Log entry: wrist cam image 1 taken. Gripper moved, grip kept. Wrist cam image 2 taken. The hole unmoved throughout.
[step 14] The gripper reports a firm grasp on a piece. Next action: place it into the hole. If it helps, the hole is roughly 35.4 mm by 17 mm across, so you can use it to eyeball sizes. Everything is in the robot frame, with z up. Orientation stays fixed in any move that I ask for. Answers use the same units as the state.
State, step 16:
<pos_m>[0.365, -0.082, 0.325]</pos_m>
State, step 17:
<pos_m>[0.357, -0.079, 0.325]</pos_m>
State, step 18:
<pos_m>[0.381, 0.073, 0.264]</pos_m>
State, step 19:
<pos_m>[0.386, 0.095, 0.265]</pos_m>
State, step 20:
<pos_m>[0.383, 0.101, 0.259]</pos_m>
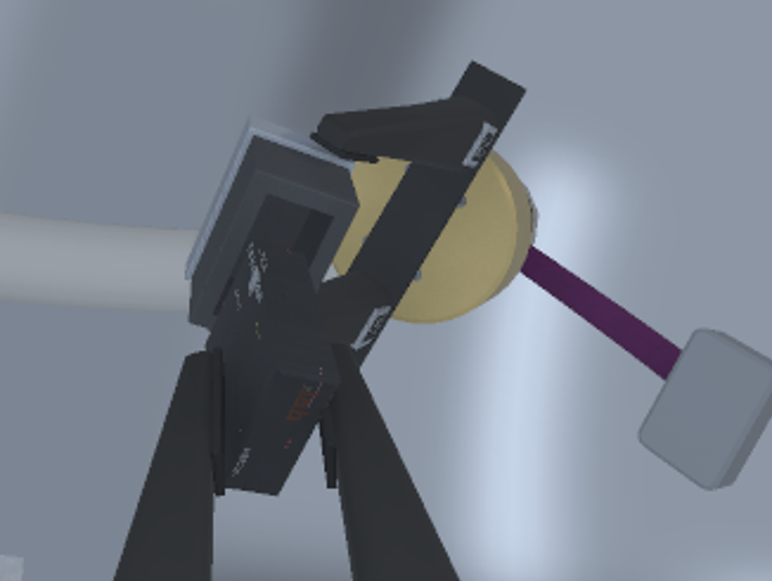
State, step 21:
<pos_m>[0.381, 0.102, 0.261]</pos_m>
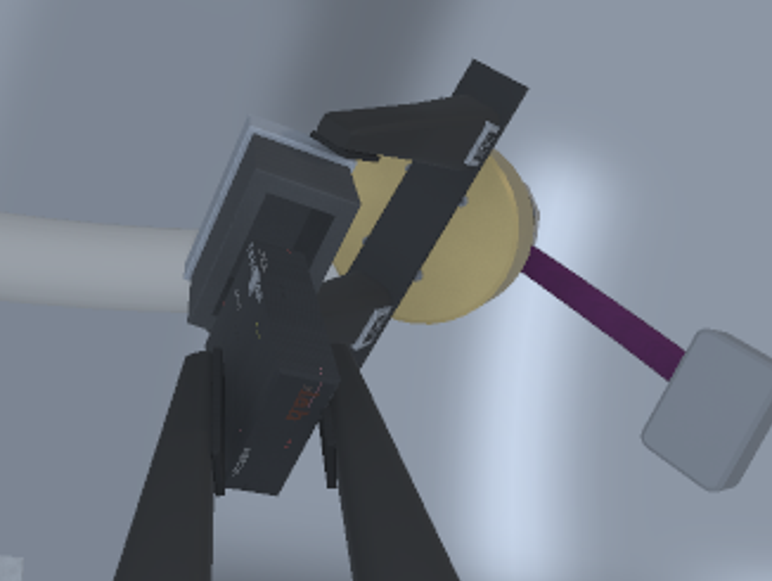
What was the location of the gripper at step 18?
[0.381, 0.073, 0.264]
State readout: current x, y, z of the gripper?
[0.381, 0.102, 0.261]
